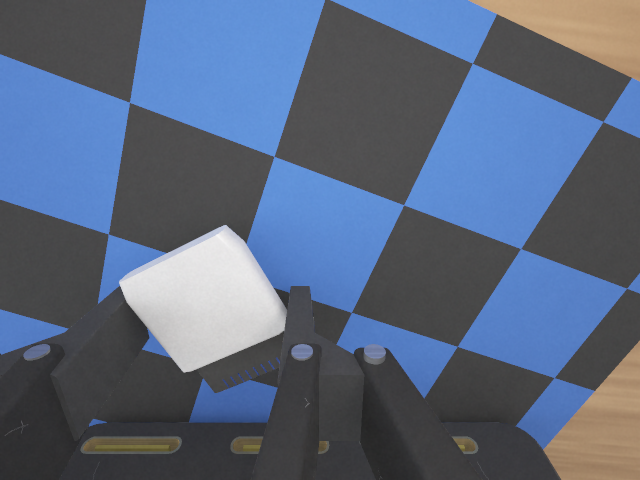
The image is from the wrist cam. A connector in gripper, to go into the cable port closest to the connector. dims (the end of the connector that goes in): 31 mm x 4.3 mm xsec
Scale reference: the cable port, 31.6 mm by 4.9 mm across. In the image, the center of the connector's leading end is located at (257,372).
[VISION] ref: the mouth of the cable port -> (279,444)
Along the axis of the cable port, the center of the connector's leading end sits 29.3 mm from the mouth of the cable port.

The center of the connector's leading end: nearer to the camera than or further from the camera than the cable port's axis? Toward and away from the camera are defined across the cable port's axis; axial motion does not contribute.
Further

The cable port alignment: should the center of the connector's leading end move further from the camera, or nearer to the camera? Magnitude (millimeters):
3.0 mm nearer

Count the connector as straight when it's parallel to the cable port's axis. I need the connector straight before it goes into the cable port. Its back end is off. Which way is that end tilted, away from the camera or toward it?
Away from the camera.

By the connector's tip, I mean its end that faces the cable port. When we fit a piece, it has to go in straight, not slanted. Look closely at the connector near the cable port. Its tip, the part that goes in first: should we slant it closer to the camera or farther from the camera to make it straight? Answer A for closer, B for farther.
B

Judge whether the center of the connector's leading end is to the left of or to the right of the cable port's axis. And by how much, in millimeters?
5.5 mm left

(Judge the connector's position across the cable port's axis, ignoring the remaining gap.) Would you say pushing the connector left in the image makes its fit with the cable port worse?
Yes

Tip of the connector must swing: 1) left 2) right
1

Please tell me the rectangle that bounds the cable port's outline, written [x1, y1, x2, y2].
[232, 438, 326, 451]

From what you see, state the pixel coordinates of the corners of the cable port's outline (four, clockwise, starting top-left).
(235,438), (326,438), (326,451), (232,451)

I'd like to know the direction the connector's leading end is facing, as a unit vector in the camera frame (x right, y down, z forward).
[0.45, 0.83, 0.34]

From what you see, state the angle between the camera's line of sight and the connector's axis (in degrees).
59

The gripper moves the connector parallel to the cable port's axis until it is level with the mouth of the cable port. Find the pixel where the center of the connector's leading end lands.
(263,439)
